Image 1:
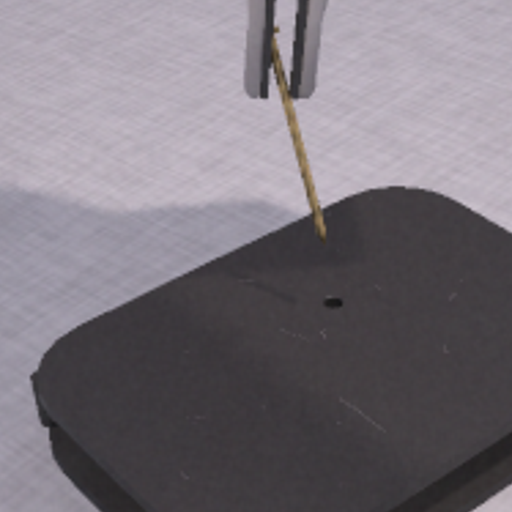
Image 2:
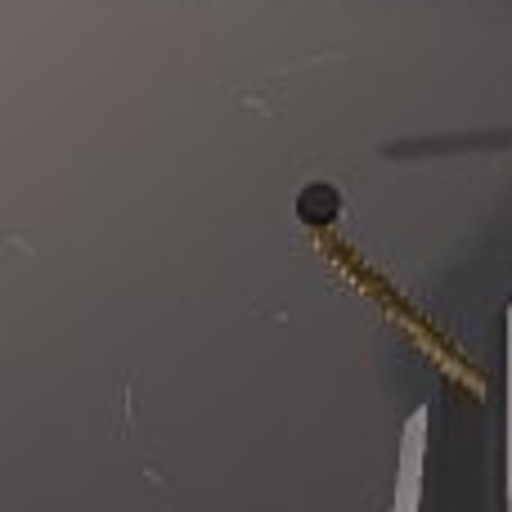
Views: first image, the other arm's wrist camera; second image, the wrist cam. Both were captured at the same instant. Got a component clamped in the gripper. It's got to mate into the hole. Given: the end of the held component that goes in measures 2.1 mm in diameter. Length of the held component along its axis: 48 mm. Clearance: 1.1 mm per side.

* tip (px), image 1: (324, 245)
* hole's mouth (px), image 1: (333, 302)
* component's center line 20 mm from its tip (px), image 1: (301, 157)
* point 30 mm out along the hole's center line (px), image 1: (331, 188)
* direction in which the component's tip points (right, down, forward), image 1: [0.24, 0.86, 0.46]
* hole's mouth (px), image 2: (319, 205)
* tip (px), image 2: (312, 226)
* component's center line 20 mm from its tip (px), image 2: (398, 308)
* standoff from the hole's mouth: 17.2 mm
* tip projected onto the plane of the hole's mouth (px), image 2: (314, 175)
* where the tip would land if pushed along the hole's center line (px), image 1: (326, 309)
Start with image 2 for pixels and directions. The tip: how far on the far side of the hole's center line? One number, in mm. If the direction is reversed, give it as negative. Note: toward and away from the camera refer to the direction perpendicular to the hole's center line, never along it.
-3.0
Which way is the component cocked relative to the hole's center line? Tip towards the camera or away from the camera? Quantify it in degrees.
3° towards
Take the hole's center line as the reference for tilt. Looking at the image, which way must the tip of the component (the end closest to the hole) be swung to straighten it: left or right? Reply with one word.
right
